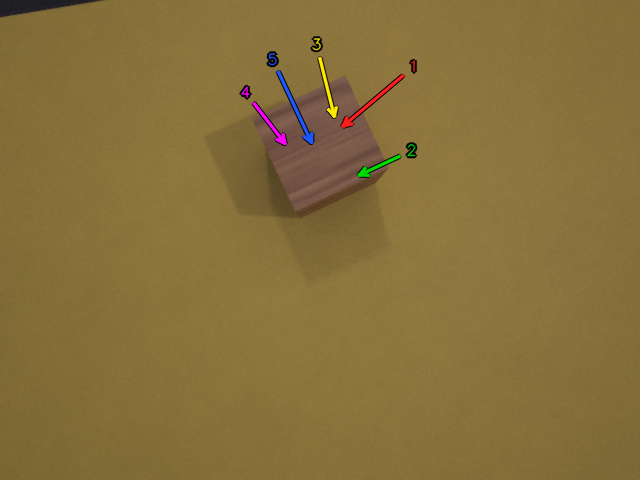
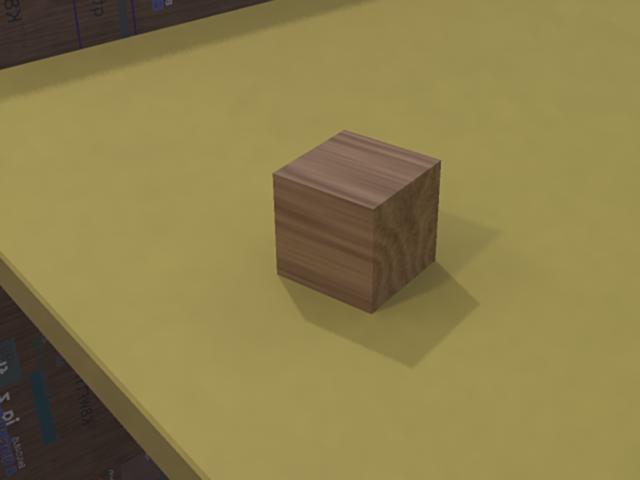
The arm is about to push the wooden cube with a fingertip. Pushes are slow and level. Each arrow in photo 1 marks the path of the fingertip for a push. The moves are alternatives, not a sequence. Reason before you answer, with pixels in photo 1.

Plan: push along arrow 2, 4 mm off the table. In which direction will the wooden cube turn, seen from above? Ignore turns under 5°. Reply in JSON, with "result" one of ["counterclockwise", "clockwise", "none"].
Center of mass: (320, 154)
Path: (399, 156) to (359, 175)
Looking along the push, its line passes 21 mm left of the center of mass.
Pushing on the left turns it clockwise.
Answer: {"result": "clockwise"}

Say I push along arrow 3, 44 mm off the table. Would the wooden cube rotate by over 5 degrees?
Center of mass: (320, 154)
Path: (319, 58) to (334, 116)
Looking along the push, its line passes 14 mm left of the center of mass.
Pushing on the left turns it clockwise.
Answer: Yes.
